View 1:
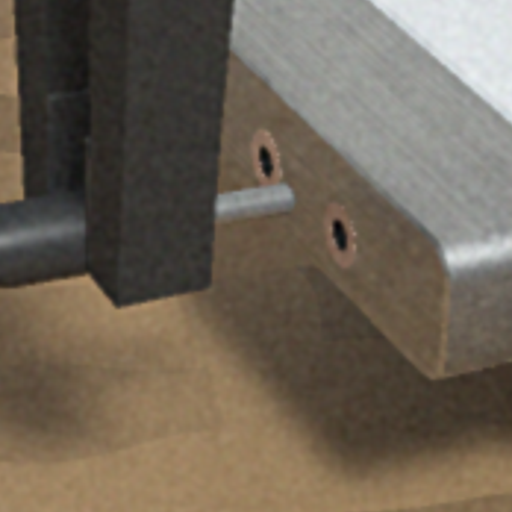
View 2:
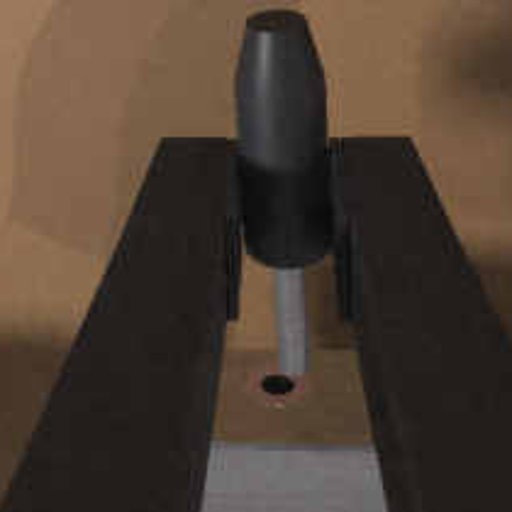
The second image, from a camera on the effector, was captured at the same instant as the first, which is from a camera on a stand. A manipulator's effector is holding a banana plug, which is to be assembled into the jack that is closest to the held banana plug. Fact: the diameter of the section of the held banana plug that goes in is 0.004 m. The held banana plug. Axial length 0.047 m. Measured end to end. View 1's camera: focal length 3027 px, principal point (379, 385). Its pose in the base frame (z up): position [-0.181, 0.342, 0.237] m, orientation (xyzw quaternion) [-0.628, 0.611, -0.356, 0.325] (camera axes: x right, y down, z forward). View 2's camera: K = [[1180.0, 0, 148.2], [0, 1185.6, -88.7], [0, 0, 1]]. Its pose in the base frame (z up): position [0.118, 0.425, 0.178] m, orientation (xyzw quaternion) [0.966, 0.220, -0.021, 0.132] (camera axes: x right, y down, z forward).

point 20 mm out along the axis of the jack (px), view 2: (273, 247)
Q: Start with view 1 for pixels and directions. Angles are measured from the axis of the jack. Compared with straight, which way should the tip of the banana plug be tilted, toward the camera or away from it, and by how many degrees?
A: Toward the camera, 3°
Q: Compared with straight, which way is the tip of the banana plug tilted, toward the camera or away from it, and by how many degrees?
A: Away from the camera, 3°
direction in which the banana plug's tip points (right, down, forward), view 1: [0.87, -0.18, 0.47]
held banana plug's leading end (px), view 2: (294, 369)
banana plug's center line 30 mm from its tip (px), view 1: (77, 234)
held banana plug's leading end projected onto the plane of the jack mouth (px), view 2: (296, 413)
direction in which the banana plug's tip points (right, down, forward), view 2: [0.08, 0.95, 0.29]
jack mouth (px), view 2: (277, 384)
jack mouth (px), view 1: (339, 235)
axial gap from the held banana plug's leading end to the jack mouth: 6.3 mm
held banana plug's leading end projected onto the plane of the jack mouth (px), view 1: (333, 189)
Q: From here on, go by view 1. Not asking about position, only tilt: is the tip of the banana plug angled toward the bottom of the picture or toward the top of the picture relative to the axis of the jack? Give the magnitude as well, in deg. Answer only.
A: down, 2 degrees
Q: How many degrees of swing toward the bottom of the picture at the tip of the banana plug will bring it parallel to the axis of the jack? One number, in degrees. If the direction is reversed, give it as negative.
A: -2
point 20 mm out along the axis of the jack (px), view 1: (200, 265)
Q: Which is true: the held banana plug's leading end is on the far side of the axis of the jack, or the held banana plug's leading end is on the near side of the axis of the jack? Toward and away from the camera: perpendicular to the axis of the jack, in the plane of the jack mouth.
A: near side
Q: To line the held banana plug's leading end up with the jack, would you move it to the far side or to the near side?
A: far side
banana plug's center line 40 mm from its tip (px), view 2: (279, 76)
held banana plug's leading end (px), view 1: (289, 198)
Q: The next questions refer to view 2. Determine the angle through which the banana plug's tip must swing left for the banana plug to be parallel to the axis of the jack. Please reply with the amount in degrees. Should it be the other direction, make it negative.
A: 1
